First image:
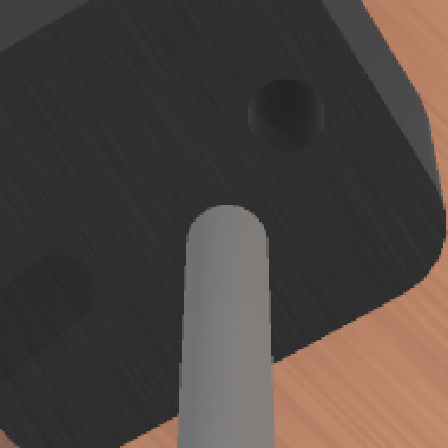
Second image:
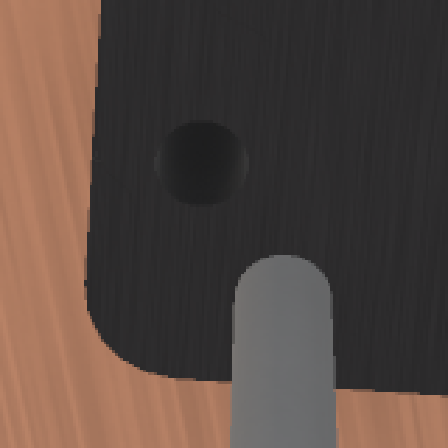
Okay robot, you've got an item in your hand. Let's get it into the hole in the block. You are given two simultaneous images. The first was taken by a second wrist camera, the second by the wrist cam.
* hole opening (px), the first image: (285, 116)
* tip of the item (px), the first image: (227, 243)
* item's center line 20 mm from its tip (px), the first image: (226, 335)
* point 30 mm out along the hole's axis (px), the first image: (286, 227)
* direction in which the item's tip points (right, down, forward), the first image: [0.02, -0.22, 0.98]
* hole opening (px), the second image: (201, 163)
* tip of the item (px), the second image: (283, 299)
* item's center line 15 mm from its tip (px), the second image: (283, 391)
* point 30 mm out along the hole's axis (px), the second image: (197, 328)
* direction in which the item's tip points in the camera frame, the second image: [0.02, -0.32, 0.95]
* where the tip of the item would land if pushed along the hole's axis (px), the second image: (278, 165)
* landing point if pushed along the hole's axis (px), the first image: (232, 149)

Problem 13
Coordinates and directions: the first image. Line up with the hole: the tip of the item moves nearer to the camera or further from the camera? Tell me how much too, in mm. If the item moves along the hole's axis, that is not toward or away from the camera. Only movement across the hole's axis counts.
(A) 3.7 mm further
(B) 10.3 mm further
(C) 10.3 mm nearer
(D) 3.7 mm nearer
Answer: D

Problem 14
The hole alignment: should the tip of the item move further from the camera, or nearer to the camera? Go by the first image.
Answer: nearer

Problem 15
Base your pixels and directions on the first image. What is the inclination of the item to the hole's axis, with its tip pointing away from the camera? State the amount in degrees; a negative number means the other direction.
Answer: 0

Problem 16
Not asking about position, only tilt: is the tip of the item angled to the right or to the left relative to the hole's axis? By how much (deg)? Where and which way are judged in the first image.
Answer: 1° left

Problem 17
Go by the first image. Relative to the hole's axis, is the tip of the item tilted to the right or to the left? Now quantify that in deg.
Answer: 1° left
